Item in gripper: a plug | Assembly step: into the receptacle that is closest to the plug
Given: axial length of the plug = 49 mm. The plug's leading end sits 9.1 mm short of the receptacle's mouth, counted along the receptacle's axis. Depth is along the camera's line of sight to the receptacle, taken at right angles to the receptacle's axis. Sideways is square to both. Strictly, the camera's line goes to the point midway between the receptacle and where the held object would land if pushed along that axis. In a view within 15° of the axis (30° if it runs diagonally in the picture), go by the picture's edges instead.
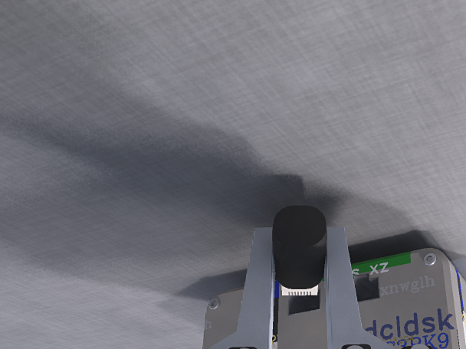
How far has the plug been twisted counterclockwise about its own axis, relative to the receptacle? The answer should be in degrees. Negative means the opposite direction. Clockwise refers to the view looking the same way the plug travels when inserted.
0
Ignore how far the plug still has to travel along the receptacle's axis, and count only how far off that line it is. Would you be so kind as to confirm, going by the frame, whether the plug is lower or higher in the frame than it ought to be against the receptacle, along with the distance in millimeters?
Higher, 4 mm
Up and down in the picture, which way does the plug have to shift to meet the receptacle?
Down
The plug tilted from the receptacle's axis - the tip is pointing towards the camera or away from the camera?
away
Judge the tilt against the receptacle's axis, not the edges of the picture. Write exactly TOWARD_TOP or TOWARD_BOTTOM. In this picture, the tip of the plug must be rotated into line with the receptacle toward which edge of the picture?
TOWARD_TOP
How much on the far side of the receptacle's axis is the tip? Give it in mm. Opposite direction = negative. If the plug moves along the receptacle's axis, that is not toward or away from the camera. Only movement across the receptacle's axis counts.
-1
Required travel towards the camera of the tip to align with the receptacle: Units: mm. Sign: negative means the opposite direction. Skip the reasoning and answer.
-1
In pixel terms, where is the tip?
[299, 286]
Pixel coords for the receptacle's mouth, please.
[304, 302]
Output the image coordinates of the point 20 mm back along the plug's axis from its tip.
[299, 264]
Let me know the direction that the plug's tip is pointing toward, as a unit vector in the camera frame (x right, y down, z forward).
[-0.07, 0.48, 0.87]
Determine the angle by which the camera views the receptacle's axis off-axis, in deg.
34
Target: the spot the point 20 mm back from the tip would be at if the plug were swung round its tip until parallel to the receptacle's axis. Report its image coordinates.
[269, 264]
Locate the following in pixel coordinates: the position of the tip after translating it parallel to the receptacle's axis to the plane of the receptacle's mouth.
[312, 294]
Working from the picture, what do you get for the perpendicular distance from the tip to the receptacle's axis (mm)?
4
